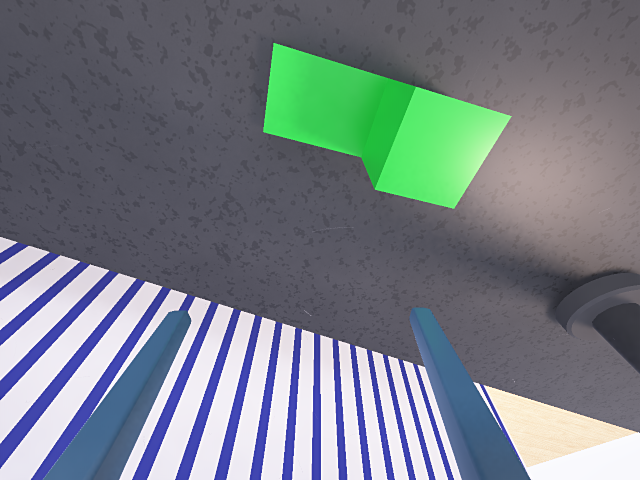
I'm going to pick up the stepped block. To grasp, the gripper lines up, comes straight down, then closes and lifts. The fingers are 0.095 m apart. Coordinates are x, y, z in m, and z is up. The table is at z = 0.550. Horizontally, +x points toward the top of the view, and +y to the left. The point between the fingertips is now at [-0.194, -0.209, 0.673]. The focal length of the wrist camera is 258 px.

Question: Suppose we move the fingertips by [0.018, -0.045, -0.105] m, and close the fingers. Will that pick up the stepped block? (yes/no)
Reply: no

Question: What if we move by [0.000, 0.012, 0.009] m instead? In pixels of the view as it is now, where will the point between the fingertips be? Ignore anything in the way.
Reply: [269, 332]

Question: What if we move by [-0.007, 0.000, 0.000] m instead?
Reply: [300, 324]

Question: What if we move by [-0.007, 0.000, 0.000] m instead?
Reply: [301, 324]

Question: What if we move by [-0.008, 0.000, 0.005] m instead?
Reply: [299, 336]

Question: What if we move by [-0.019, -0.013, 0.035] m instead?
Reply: [330, 427]

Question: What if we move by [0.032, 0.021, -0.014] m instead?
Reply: [245, 234]

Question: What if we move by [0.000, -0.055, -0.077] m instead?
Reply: [388, 221]

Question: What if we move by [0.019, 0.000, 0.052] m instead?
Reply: [280, 450]
